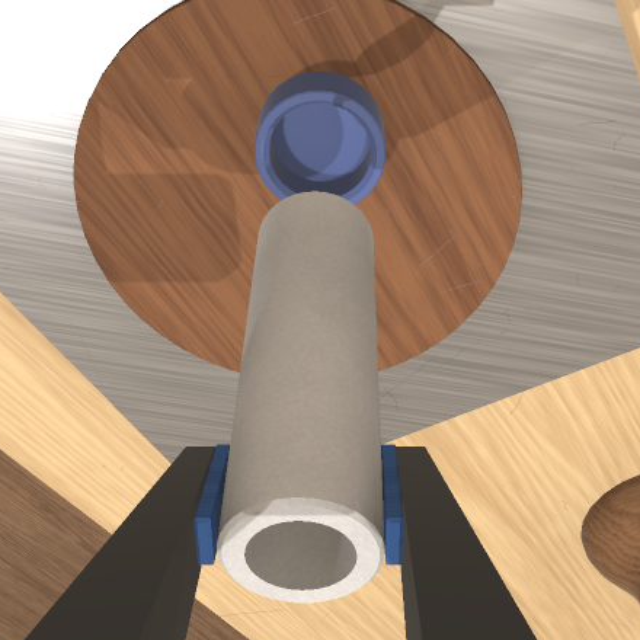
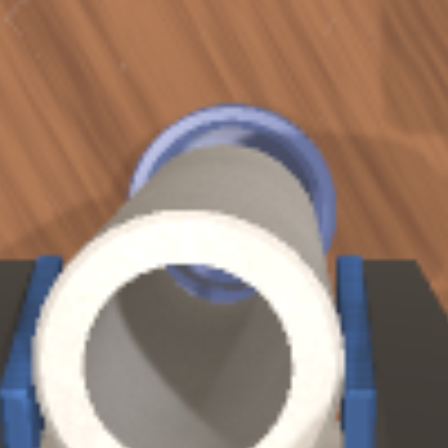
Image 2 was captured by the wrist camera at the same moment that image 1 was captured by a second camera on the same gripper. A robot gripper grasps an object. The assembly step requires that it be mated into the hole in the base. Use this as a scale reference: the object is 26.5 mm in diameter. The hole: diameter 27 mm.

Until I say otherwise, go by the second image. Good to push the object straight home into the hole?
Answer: Yes. It's lined up and straight, so slide it straight in.
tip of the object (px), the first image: (315, 243)
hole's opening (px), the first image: (319, 155)
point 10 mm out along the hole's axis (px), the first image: (318, 174)
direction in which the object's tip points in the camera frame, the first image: [0.00, -0.70, 0.71]
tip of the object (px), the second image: (223, 239)
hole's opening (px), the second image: (231, 210)
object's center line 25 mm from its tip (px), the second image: (216, 263)
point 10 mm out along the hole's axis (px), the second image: (230, 216)
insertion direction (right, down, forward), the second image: [0.00, -0.12, 0.99]
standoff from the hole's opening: 41.5 mm
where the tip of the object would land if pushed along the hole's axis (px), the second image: (230, 209)
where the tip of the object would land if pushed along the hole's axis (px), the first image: (320, 156)
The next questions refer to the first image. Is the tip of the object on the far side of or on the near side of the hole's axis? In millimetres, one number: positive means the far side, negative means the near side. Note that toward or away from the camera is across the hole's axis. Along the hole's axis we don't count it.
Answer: 0.1
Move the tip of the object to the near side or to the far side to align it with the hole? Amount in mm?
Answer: 0.1 mm to the near side
